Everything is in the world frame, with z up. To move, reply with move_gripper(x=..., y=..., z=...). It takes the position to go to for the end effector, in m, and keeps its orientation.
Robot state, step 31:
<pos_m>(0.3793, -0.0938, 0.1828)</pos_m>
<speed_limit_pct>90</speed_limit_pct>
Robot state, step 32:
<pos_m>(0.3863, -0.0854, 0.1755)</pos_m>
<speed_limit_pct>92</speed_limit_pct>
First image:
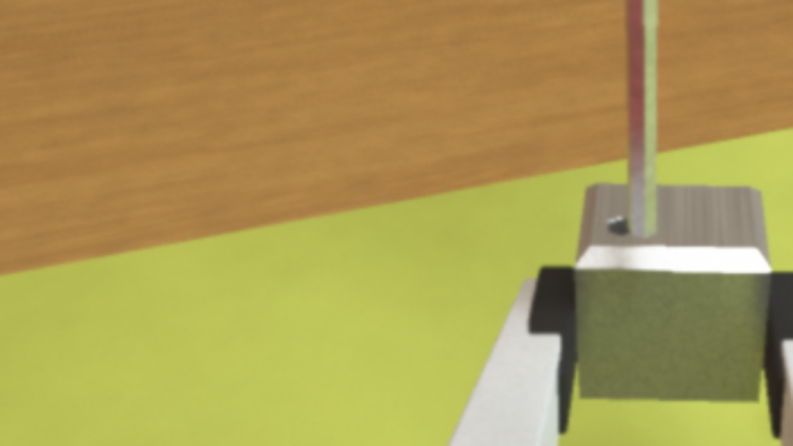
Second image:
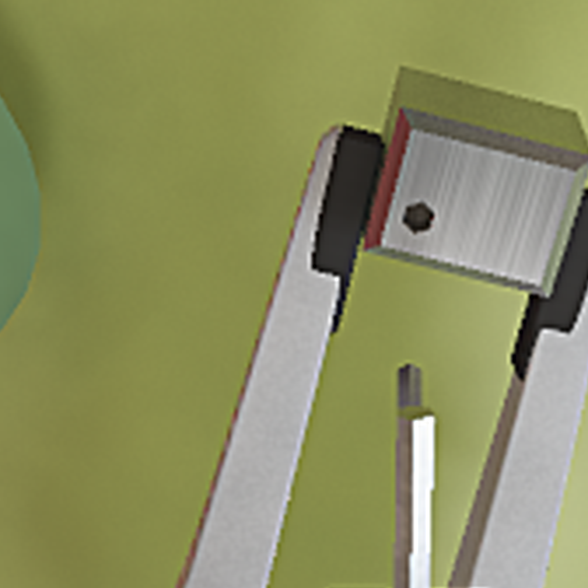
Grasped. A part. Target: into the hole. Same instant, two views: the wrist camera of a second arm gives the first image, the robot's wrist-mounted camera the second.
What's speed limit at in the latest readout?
92%
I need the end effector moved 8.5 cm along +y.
move_gripper(x=0.3863, y=-0.0004, z=0.1755)
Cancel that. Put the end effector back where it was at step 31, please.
move_gripper(x=0.3793, y=-0.0938, z=0.1828)
